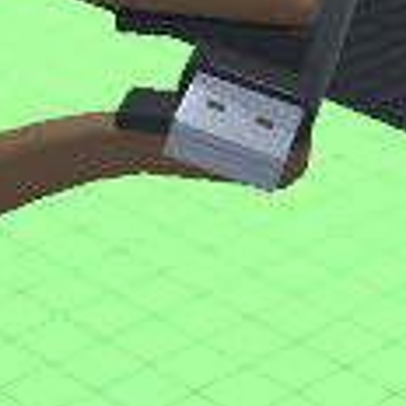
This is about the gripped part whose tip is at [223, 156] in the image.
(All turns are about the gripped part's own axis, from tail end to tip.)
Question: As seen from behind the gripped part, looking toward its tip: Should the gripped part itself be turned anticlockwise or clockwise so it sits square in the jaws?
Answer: clockwise

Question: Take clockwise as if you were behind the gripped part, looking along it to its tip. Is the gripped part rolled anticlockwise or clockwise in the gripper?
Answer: anticlockwise

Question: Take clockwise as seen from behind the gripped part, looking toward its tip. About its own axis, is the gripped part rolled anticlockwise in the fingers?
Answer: yes
